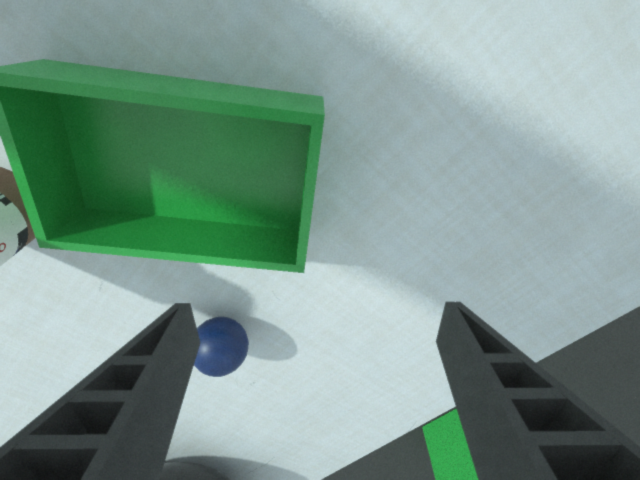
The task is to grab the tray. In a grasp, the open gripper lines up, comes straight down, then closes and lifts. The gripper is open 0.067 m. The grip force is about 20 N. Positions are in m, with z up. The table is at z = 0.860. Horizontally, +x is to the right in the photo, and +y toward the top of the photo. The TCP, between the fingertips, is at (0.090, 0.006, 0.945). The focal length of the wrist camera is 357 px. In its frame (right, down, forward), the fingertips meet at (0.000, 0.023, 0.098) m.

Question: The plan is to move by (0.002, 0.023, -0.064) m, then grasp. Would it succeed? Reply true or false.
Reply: true

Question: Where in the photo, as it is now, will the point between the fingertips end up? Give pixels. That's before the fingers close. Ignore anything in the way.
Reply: (322, 160)

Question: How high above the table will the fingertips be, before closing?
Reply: 0.020 m

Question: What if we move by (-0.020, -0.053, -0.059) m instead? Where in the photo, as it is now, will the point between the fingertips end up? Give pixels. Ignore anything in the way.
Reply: (277, 312)

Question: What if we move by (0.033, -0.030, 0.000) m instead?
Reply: (422, 390)
